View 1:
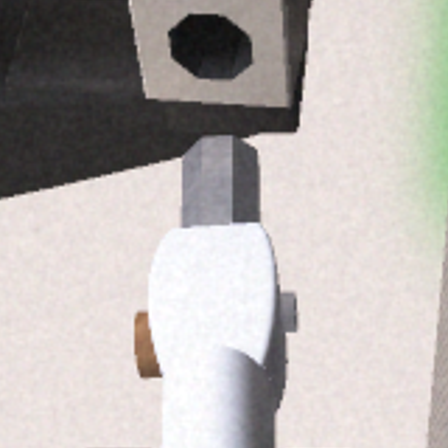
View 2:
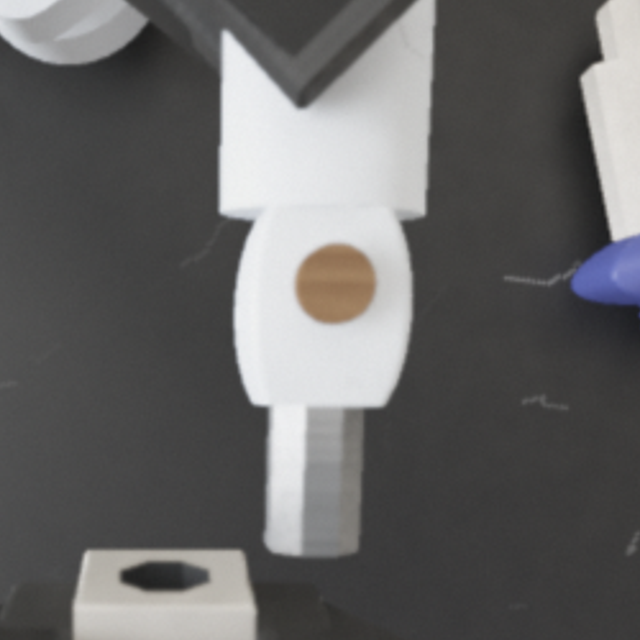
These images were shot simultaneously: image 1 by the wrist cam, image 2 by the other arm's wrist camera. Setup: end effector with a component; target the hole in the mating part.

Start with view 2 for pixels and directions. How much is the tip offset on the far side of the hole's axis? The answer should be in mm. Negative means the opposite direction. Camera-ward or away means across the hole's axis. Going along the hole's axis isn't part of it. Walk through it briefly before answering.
View 2: tip at (311, 549), hole at (164, 576)
View 1: tip at (221, 160), hole at (210, 47)
Let g be the gap along the axis, d the offset away from view 2's camera, and s the offset to the right in view 2
s ≈ 14.7 mm
In view 2 it looks 2.7 mm out along the axis: 0.94 g + 0.34 d - 0.02 s = 2.7
In view 1 it looks 4.6 mm across the axis (right is positive): 0.98 d + 0.21 s = 4.6
Solving: g = 2.6 mm, d = 1.5 mm
Answer: 1.5
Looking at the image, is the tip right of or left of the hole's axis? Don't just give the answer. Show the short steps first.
Tip at (311, 549), hole at (164, 576)
Gap along the axis ≈ 2.6 mm
Pushed straight in, it lands at (310, 574)
Its miss has a component of 145.3 px right
Scale that way ≈ 9.88 px/mm
Offset = 145.3 / 9.88 = 14.7 mm
Answer: Right
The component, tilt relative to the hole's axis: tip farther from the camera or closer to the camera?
Closer
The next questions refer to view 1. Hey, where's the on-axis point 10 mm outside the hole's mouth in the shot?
(193, 114)
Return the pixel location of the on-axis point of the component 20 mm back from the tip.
(220, 297)
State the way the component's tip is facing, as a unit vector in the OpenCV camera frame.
[0.01, -0.86, 0.51]
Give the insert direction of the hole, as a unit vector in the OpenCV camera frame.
[0.18, -0.84, 0.51]
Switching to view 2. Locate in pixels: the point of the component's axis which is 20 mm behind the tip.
(317, 348)
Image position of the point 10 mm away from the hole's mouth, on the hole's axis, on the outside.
(164, 480)
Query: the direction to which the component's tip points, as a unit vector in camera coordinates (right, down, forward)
[-0.01, 0.99, 0.15]
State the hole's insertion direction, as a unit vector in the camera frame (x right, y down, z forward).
[0.00, 0.95, 0.31]
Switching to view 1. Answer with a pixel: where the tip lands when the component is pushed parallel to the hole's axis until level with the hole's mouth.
(225, 144)
